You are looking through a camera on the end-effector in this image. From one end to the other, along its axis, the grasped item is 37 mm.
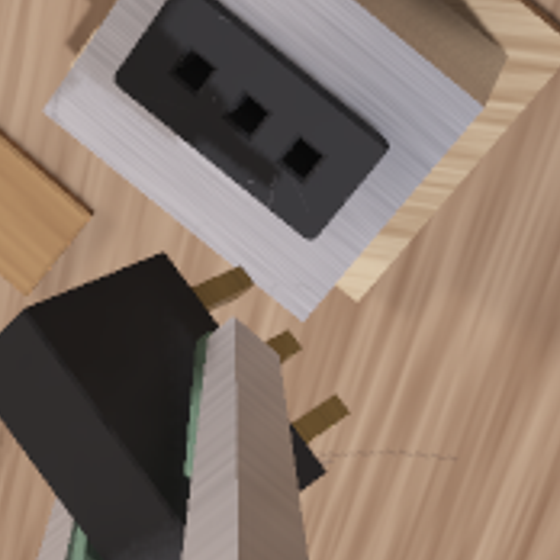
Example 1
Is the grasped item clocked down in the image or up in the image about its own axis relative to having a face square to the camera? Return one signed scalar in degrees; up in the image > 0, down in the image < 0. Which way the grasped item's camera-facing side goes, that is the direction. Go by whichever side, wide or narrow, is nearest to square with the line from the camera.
8
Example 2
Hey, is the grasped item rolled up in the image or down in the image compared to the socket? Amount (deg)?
down, 10°
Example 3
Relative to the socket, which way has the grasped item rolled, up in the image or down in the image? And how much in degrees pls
down, 10°
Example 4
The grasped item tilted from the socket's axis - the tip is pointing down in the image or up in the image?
down
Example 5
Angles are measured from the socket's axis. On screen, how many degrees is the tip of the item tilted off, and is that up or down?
2°, down
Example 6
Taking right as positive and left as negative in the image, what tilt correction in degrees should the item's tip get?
-15°
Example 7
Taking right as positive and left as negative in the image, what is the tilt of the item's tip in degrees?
15°
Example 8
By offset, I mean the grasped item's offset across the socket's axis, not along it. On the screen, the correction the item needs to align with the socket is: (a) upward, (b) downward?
(a) upward
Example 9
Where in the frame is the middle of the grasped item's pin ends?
(287, 345)
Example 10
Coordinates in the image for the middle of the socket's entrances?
(247, 115)
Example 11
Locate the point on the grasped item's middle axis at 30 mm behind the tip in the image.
(126, 436)
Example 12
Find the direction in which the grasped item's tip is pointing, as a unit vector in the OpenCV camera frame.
[0.50, -0.30, 0.81]
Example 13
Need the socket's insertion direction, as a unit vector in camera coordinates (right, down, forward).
[0.25, -0.38, 0.89]
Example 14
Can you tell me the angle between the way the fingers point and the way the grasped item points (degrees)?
31°
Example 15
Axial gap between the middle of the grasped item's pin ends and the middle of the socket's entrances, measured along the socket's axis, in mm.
32.2 mm
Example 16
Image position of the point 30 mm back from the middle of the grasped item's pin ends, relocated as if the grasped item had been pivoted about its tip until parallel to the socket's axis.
(215, 463)
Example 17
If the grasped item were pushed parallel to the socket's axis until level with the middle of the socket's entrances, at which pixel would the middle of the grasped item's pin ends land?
(342, 255)
